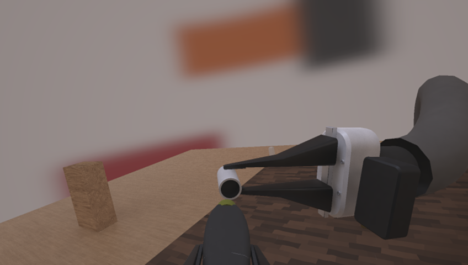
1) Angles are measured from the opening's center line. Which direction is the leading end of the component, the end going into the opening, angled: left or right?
right

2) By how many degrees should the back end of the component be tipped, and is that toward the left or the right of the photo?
5°, toward the right.

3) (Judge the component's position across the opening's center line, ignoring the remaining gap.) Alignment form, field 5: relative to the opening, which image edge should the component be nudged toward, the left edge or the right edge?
Right edge

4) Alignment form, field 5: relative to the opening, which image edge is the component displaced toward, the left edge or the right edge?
Left edge

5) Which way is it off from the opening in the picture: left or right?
Left

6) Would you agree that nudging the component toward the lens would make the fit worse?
No

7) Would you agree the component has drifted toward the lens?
No

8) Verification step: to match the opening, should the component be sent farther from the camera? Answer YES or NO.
NO
